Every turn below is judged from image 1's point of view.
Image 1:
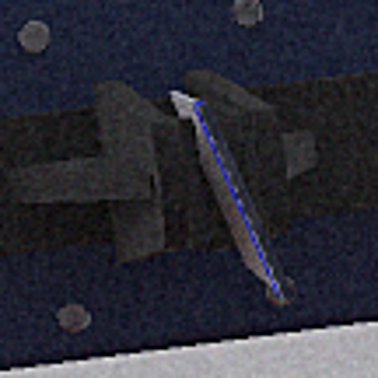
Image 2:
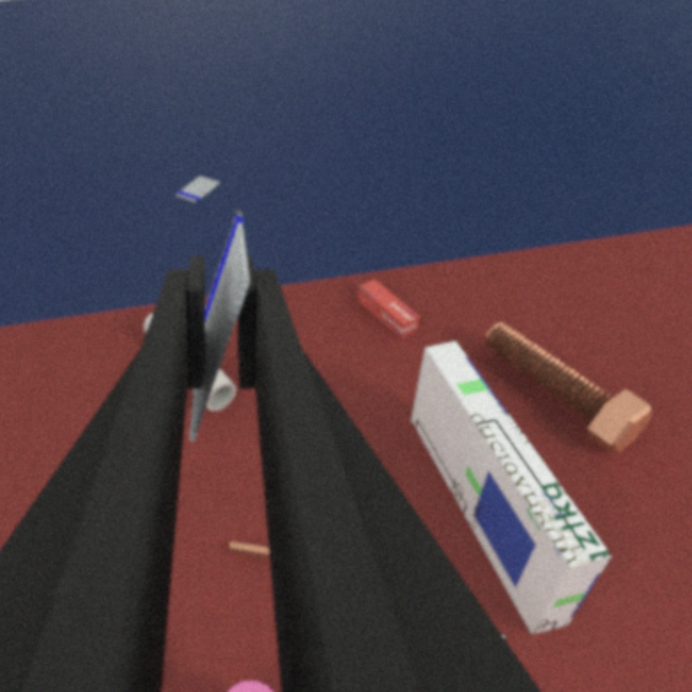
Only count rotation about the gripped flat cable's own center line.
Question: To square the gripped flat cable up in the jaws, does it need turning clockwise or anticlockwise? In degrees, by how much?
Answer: Clockwise, 18°
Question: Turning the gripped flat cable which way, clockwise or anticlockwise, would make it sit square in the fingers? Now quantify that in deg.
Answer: Clockwise, 18°
